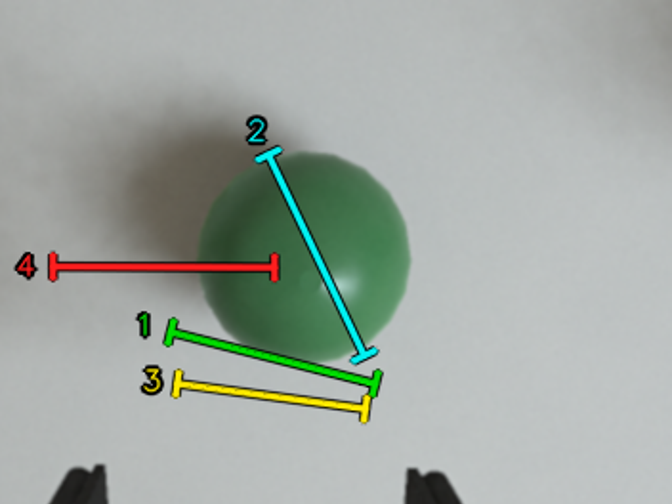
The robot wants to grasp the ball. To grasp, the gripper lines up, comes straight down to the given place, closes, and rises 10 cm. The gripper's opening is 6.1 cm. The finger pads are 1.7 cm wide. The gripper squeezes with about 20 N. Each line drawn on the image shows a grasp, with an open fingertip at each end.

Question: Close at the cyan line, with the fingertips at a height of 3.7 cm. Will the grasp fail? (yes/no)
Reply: no
